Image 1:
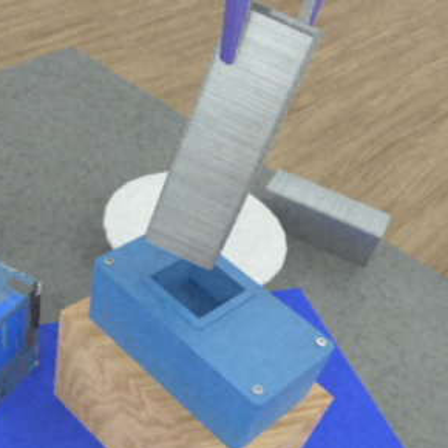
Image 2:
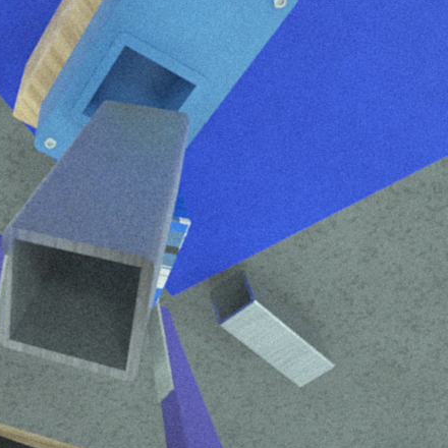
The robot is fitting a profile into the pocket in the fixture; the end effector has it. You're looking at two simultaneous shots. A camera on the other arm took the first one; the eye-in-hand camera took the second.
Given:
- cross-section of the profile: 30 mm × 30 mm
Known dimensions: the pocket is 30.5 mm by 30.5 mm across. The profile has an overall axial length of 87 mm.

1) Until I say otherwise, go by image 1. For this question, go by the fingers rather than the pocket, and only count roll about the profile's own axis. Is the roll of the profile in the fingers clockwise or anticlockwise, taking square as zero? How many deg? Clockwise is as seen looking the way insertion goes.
anticlockwise, 26°
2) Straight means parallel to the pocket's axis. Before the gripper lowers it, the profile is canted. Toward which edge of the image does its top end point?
Right
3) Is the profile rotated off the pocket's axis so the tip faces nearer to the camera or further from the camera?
nearer
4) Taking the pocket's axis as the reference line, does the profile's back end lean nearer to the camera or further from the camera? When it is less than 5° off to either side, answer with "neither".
further
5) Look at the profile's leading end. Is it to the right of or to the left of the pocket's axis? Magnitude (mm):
left, 9.7 mm
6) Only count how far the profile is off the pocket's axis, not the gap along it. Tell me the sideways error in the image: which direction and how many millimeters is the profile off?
Left, 9.7 mm
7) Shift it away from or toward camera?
Toward
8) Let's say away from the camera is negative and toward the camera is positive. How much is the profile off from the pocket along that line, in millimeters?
-1.3 mm
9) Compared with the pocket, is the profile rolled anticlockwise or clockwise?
anticlockwise
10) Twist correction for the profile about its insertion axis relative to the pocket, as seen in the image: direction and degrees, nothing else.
clockwise 26°
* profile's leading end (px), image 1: [185, 241]
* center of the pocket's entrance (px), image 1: [198, 283]
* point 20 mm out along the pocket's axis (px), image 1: [208, 247]
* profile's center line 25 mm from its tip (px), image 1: [209, 186]
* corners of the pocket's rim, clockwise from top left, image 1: [148, 276], [197, 250], [246, 289], [199, 319]
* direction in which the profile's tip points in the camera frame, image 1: [-0.32, 0.74, 0.59]
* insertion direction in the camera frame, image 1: [-0.15, 0.62, 0.77]
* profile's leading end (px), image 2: [140, 147]
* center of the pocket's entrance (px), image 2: [138, 99]
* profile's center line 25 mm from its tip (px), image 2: [127, 177]
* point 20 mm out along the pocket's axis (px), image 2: [144, 123]
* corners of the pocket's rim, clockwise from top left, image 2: [125, 44], [196, 85], [150, 149], [81, 113]
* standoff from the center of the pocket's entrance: 18.6 mm
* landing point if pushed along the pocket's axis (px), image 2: [135, 123]
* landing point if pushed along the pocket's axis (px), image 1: [176, 275]
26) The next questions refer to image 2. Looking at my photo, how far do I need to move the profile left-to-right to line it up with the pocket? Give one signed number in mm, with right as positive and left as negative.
+2.9 mm
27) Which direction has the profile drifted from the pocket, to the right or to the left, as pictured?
It has drifted to the left.
